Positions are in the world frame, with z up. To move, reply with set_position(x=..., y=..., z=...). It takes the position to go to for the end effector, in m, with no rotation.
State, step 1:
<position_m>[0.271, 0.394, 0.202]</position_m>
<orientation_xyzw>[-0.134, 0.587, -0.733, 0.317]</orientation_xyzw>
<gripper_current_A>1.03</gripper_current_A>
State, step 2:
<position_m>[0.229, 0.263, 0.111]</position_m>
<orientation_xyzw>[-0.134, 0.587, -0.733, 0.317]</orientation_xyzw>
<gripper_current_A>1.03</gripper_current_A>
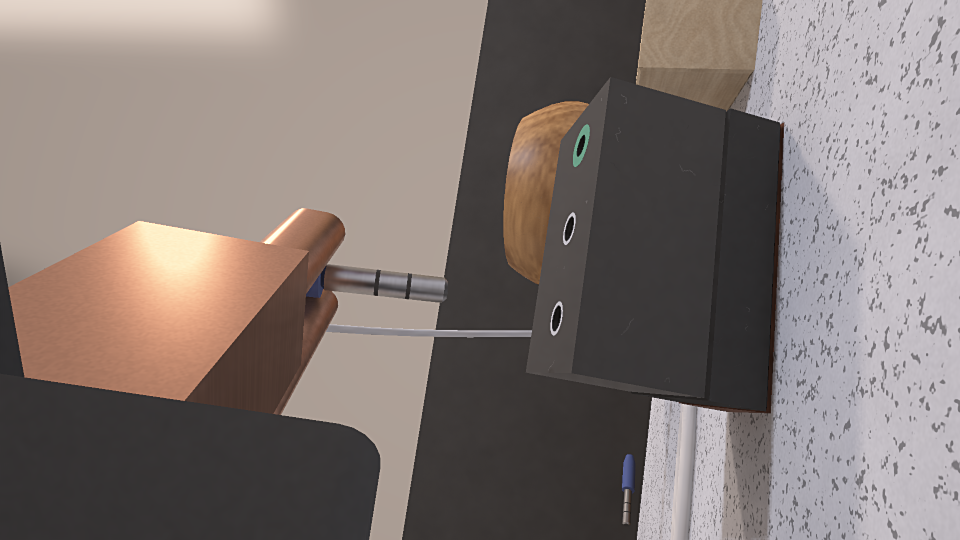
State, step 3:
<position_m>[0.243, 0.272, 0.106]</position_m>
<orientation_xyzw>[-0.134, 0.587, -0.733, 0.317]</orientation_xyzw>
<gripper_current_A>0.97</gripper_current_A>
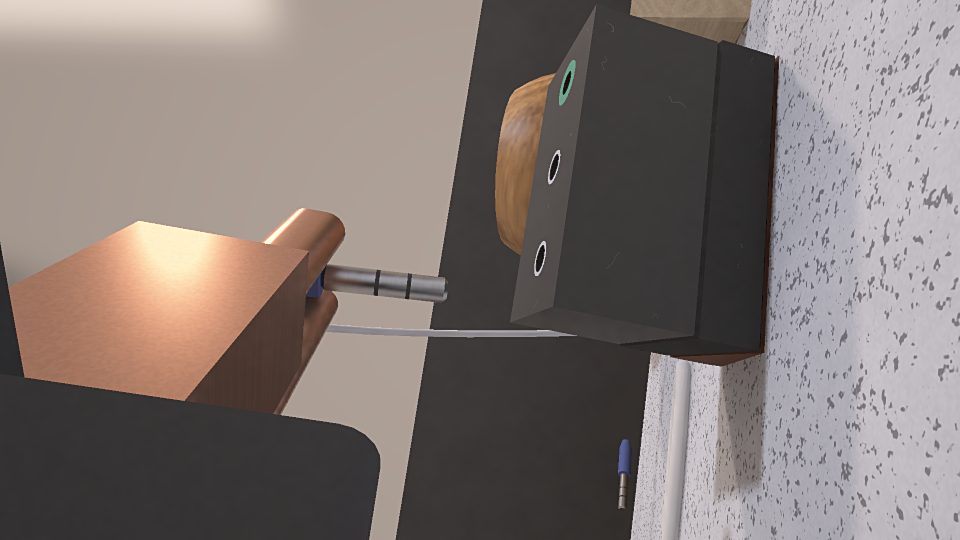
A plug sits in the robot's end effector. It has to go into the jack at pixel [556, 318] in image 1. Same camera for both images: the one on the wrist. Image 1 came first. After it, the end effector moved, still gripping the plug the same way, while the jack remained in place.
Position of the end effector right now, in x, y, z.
[0.243, 0.272, 0.106]
